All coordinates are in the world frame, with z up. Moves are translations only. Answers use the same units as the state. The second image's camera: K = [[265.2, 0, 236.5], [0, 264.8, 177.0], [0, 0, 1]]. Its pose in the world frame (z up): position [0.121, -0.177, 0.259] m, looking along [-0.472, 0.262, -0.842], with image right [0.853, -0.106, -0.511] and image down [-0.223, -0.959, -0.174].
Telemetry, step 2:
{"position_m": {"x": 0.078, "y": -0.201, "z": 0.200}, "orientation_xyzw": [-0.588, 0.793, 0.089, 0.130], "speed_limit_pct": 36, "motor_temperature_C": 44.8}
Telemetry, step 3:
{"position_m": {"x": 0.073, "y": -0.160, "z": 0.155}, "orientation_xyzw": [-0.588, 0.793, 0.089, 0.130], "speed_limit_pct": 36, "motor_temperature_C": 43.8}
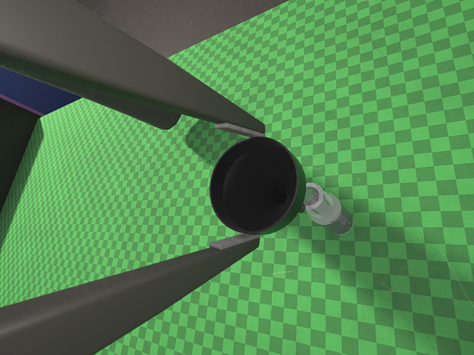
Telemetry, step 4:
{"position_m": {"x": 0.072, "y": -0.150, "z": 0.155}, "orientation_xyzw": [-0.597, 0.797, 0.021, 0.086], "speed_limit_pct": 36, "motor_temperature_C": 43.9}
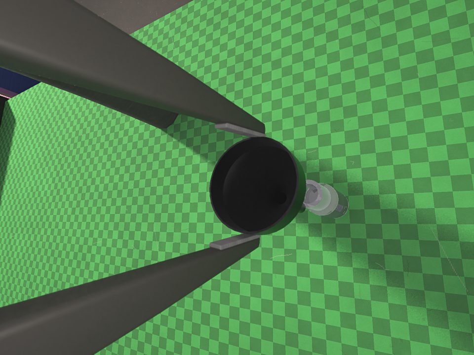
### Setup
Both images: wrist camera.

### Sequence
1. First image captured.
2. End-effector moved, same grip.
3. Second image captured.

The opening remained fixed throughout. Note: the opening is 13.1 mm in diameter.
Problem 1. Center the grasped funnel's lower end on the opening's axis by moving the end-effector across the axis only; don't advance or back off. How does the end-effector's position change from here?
{"x": 0.004, "y": 0.009, "z": 0.000}
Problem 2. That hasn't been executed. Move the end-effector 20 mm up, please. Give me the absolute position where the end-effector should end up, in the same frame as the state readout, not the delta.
{"x": 0.072, "y": -0.150, "z": 0.175}
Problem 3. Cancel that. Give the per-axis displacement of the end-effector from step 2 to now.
{"x": -0.006, "y": 0.051, "z": -0.045}
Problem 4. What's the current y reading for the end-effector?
-0.150
